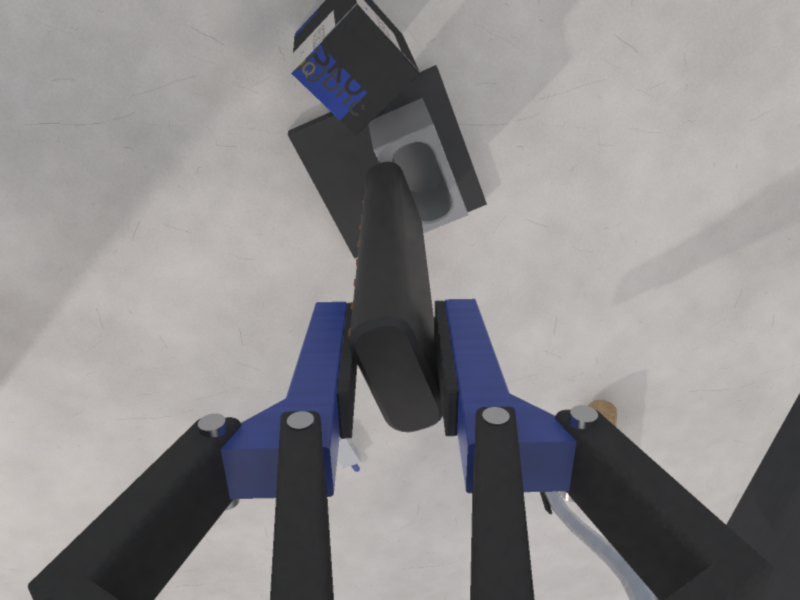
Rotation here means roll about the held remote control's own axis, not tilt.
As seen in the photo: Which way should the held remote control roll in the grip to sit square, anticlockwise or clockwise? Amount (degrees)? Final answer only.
Clockwise, 19.7°
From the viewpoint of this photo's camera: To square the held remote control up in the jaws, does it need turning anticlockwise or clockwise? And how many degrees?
Clockwise, 19.7°
